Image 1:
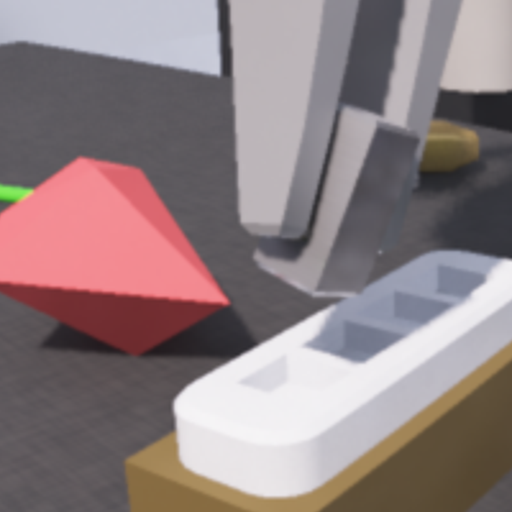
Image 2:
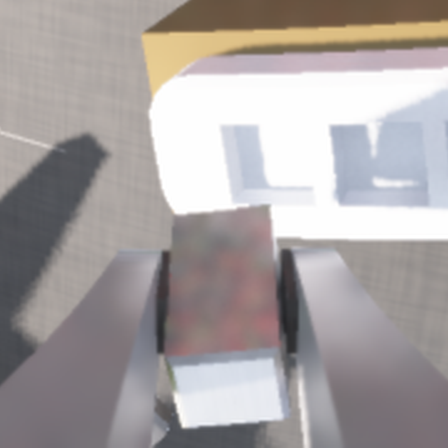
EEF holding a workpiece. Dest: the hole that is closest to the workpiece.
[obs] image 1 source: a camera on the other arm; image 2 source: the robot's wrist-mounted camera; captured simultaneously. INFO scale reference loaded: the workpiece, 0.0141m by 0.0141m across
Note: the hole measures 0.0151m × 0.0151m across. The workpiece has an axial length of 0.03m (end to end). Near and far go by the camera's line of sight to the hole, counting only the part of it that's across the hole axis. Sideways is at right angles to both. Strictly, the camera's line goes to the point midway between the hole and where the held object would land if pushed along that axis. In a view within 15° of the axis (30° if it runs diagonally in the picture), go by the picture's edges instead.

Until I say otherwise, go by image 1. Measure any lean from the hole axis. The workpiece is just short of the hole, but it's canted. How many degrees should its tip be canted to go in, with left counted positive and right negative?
-22°
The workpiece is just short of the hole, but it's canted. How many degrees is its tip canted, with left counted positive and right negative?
+22°
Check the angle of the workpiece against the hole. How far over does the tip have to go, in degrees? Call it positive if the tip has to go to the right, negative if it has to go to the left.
+22°
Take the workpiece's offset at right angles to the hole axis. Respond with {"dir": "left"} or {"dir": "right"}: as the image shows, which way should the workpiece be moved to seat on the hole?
{"dir": "left"}
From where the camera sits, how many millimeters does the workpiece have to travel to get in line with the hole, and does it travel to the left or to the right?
2.8 mm, to the left
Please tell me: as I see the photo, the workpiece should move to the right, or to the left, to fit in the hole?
To the left
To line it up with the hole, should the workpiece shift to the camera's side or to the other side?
the other side
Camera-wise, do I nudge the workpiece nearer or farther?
farther
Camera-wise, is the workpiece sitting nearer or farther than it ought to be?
nearer
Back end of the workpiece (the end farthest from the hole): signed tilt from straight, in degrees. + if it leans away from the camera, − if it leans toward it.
8°
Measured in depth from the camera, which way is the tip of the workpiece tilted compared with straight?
Toward the camera
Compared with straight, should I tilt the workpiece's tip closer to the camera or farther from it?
Farther from the camera.
